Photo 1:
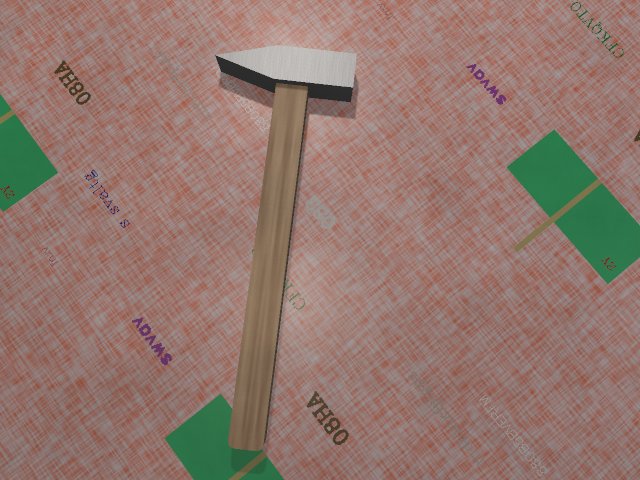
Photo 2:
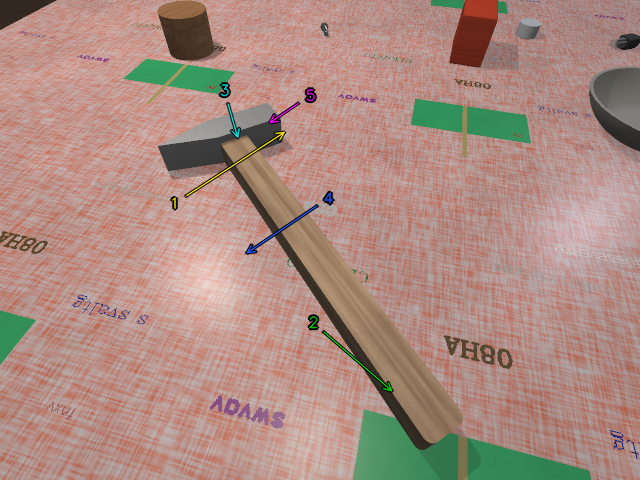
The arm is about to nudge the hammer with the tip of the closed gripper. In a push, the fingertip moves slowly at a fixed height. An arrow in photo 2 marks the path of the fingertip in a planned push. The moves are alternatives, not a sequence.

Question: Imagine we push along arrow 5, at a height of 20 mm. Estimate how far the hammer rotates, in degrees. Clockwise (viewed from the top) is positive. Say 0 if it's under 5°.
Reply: 0

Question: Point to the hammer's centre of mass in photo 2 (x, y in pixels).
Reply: (241, 149)

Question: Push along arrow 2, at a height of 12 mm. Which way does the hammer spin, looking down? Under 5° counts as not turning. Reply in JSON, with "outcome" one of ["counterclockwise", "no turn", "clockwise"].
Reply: {"outcome": "no turn"}
